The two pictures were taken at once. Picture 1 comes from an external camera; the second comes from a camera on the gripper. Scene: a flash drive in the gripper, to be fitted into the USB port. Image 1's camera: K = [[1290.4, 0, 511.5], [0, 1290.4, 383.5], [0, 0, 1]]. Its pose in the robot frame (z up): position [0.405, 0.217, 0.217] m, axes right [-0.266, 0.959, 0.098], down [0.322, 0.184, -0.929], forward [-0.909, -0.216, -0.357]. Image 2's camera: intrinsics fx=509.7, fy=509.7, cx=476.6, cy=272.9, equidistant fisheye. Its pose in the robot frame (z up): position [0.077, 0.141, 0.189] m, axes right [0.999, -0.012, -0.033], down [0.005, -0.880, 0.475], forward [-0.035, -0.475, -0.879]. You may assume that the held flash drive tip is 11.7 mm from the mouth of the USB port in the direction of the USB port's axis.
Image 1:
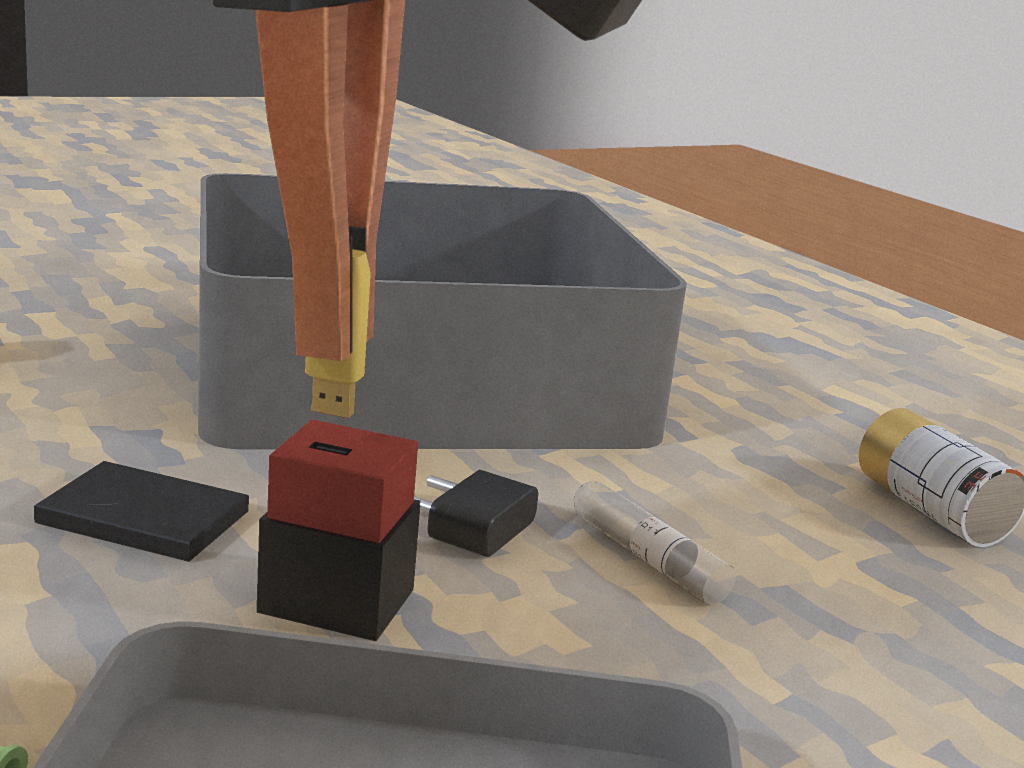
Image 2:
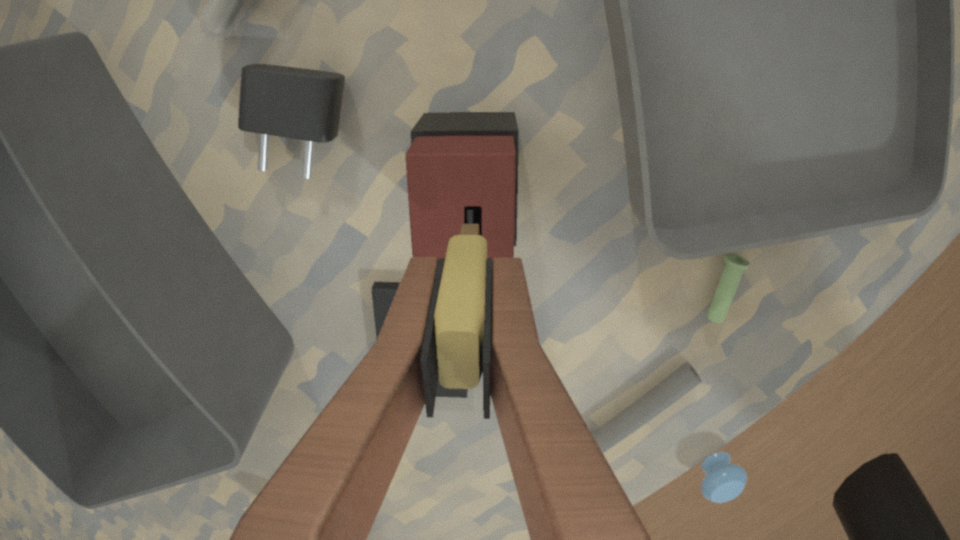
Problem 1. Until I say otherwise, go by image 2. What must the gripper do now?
It's lined up and straight, so push it straight in.
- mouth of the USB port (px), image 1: [330, 448]
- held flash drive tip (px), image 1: [332, 412]
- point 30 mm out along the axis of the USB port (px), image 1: [335, 355]
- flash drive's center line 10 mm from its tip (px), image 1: [334, 381]
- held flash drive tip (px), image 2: [470, 244]
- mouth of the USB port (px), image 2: [473, 226]
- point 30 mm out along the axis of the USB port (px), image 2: [468, 277]
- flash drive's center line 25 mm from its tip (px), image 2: [465, 291]
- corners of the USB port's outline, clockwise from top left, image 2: [463, 206], [481, 206], [482, 246], [464, 246]
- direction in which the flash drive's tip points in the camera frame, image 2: [0.03, -0.47, 0.88]
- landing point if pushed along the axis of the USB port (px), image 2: [472, 226]
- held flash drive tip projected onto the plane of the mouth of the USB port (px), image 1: [330, 448]
